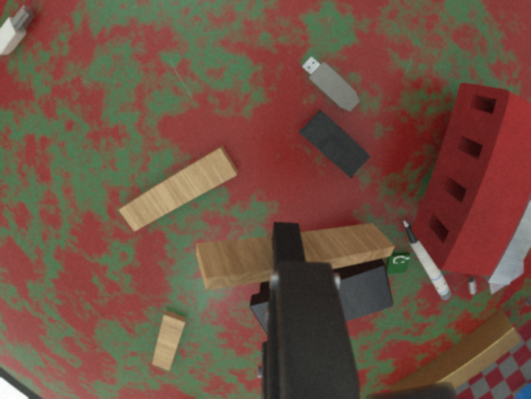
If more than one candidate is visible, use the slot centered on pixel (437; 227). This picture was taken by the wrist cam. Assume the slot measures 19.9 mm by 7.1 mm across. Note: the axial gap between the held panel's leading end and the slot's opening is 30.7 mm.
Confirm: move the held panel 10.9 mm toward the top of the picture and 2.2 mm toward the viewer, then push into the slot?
No. Tilt the held panel's tail end 14° toward the top of the picture and 21° away from the viewer, pivoting on its tip. Turn it 6° anticlockwise, as seen from its tail end. Then make that move, and slide it straight in.
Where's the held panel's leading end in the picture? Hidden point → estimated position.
(381, 238)
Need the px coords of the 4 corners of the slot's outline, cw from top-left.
(432, 213), (449, 231), (443, 243), (427, 224)
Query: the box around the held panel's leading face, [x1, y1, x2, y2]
[368, 222, 395, 255]
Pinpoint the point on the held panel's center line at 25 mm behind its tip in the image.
(340, 246)
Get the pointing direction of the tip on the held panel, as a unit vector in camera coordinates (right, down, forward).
[0.93, -0.06, 0.36]
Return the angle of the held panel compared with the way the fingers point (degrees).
70
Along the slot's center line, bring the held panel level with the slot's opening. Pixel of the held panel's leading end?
(431, 248)
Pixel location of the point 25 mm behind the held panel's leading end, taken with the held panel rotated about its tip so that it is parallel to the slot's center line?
(333, 230)
